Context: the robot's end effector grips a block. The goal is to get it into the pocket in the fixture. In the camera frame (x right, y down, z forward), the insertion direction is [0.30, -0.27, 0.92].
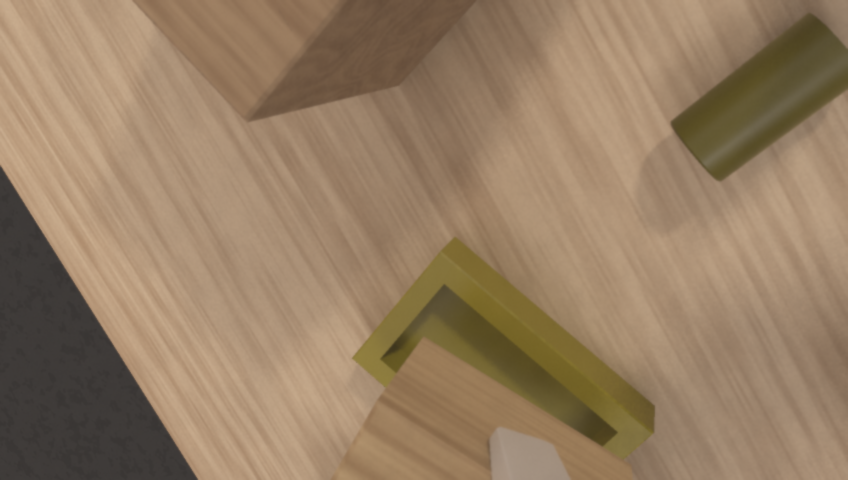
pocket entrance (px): (494, 394)
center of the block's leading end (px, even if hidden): (496, 444)
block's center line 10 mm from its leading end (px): (489, 467)
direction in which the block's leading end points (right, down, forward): [0.22, -0.18, 0.96]
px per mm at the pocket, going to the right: 4.6
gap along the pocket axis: 13.7 mm
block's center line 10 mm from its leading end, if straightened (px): (485, 471)
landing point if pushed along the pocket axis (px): (509, 411)
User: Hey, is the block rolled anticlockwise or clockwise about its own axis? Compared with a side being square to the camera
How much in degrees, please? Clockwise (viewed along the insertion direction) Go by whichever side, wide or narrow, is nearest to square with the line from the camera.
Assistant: 15 degrees clockwise
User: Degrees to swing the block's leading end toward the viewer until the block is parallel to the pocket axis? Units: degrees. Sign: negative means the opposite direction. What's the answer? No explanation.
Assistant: 7
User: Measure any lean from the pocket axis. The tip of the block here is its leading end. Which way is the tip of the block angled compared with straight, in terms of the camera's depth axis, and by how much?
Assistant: Away from the camera, 7°
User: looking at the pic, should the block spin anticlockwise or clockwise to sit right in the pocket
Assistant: clockwise
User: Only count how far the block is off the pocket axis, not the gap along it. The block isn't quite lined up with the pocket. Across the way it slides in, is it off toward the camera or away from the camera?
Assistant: away
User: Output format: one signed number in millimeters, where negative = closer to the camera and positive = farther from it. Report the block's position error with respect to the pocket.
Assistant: 2.5
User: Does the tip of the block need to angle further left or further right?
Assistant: Further right
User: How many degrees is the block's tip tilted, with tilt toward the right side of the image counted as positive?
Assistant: -2°
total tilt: 7 degrees
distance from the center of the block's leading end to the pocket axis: 5.0 mm
